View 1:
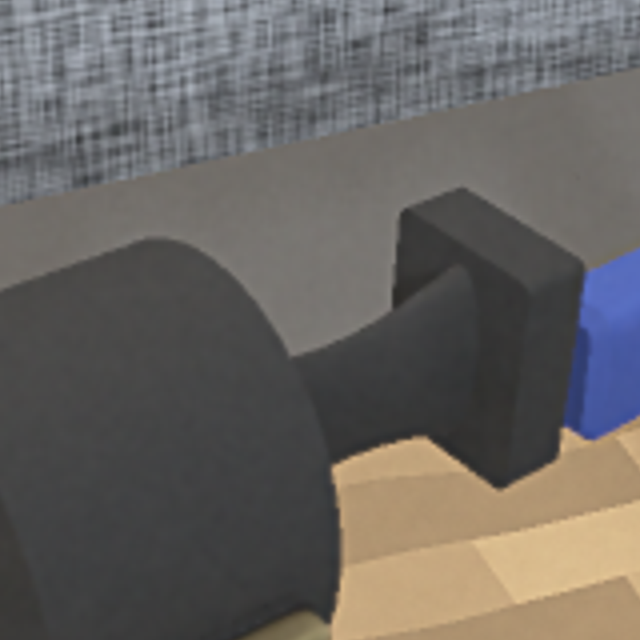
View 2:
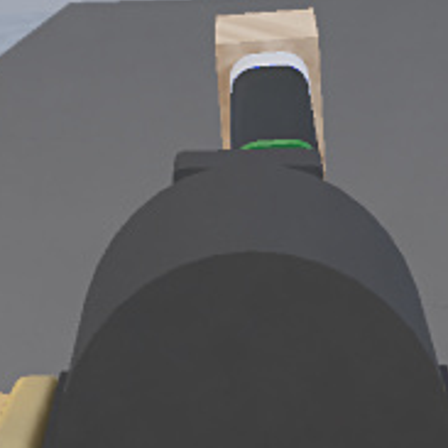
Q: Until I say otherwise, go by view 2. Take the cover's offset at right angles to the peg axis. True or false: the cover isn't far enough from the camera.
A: True

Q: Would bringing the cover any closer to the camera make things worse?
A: Yes

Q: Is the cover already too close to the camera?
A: Yes

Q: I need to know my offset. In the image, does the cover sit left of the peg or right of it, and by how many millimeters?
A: Left of it, 4.7 mm

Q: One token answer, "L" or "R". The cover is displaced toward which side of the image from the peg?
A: L

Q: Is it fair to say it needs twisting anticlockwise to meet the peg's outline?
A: Yes

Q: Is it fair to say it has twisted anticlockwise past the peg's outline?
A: No

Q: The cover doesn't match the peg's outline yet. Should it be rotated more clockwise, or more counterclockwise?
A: It should be rotated more counterclockwise.
